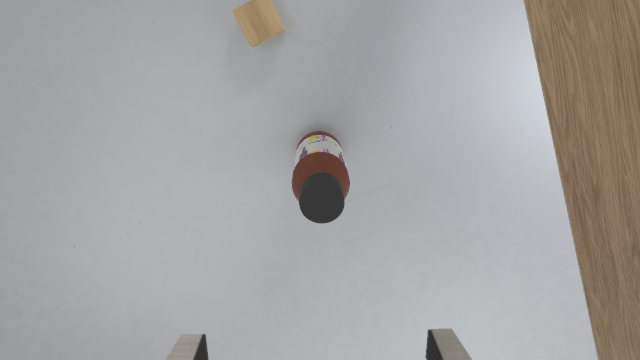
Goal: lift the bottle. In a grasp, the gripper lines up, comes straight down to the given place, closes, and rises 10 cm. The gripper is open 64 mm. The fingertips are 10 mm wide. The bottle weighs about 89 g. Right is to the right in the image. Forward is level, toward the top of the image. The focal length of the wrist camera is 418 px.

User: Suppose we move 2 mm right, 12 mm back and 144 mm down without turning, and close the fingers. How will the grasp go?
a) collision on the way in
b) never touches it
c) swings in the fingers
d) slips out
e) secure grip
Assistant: e

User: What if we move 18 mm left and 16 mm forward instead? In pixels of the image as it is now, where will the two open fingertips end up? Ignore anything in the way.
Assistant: (136, 302) and (365, 298)

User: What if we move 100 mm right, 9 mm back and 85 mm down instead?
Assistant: (453, 240) and (581, 238)

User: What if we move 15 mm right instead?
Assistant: (258, 347) and (476, 342)

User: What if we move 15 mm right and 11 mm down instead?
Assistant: (263, 321) and (464, 316)
